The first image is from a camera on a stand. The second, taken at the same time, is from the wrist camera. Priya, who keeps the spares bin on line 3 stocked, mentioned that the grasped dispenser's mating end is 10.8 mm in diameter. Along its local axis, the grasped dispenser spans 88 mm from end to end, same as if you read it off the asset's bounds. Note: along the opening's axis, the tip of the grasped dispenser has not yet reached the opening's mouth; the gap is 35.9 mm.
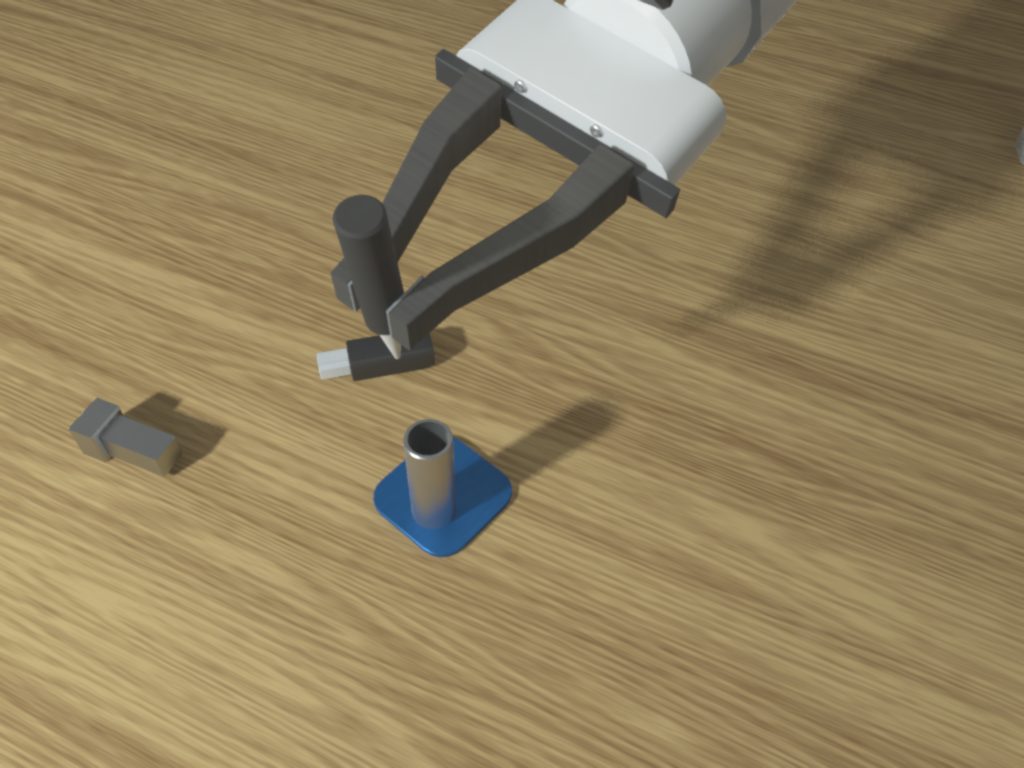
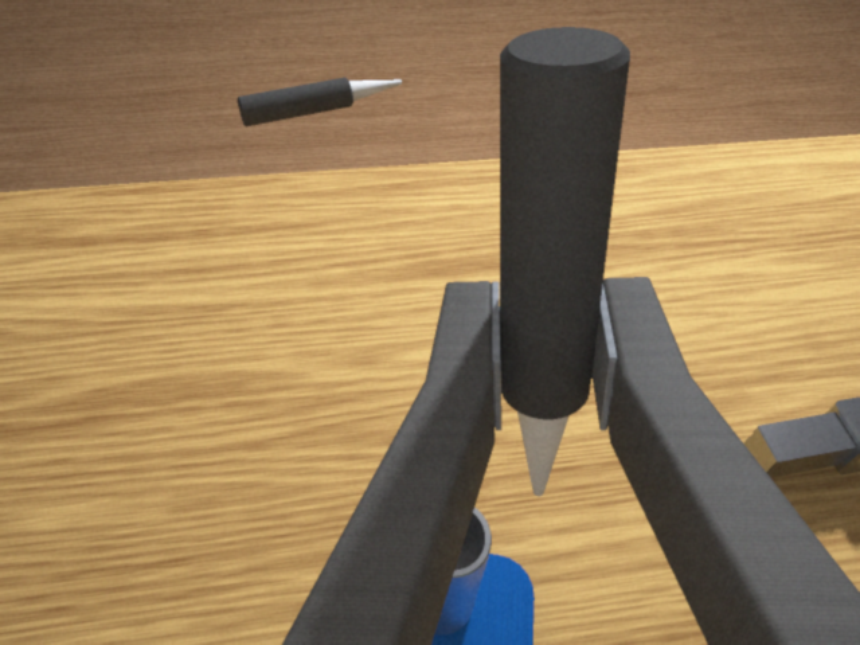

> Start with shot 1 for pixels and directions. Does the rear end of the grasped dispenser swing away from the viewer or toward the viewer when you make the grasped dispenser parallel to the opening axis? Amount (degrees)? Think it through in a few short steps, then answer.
Bottom at [397, 356]
50 mm back along its center line: [378, 285]
If it were straight, that would be at [386, 257]
The difference has a component of 23.9 px toward the viewer
At about 2.16 px/mm, that's 23.9 / 2.16 = 11.1 mm
Its rear end leans asin(11.1 / 50) = 13° that way, so its bottom points away from the viewer
So: away, 13 degrees
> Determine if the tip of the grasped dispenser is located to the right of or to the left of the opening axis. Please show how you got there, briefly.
Bottom at [397, 356], opening at [428, 438]
Gap along the axis ≈ 35.9 mm
Pushed straight in, it lands at [404, 414]
Its miss has a component of 21.5 px to the left
Scale that way ≈ 2.52 px/mm
Offset = 21.5 / 2.52 = 8.5 mm
So: left
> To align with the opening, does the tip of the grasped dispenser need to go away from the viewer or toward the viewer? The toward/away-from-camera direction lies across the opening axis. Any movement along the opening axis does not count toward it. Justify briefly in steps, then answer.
Shot 1: bottom at [397, 356], opening at [428, 438]
Shot 2: bottom at [538, 491], opening at [452, 536]
Let g be the gap along the axis, d the offset away from shot 1's camera, and s the offset to the right in shot 1
s ≈ -8.5 mm
In shot 1 it looks 31.3 mm out along the axis: 0.58 g + 0.82 d + 0.02 s = 31.3
In shot 2 it looks 11.5 mm out along the axis: 0.35 g - 0.57 d - 0.74 s = 11.5
Solving: g = 36.0 mm, d = 12.9 mm
So: toward
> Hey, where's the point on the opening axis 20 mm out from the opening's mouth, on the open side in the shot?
[425, 407]
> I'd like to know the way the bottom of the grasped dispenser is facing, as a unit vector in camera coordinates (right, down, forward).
[0.01, 0.43, 0.90]
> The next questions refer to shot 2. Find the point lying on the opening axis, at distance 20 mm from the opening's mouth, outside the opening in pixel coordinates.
[457, 503]
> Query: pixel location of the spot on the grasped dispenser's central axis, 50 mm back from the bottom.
[550, 295]
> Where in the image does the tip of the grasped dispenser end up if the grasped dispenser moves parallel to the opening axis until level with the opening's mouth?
[514, 553]
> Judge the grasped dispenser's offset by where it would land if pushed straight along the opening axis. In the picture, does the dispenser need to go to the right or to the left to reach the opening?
It needs to go to the left.
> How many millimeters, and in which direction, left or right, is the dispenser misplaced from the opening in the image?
15.6 mm, right
